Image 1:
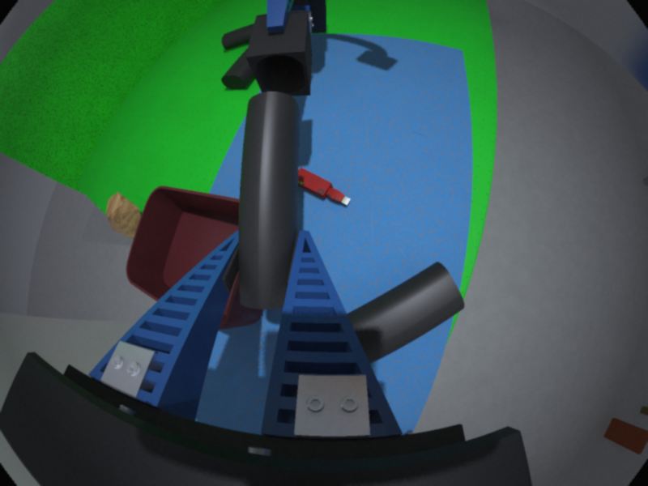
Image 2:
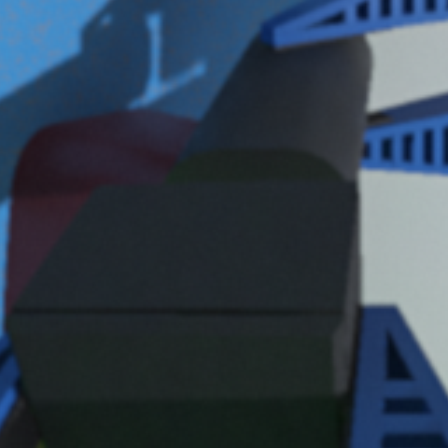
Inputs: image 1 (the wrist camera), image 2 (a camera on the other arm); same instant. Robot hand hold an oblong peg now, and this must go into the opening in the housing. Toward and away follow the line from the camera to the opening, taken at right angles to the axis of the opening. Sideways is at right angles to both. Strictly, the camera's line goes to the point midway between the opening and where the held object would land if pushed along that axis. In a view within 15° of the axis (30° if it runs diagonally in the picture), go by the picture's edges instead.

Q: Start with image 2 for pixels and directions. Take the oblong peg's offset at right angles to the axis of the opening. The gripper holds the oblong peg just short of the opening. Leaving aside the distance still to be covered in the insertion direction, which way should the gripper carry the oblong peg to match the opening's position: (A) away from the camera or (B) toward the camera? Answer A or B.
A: B
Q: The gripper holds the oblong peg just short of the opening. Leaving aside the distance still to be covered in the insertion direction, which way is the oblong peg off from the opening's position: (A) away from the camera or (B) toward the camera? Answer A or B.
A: A
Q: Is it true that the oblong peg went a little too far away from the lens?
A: Yes
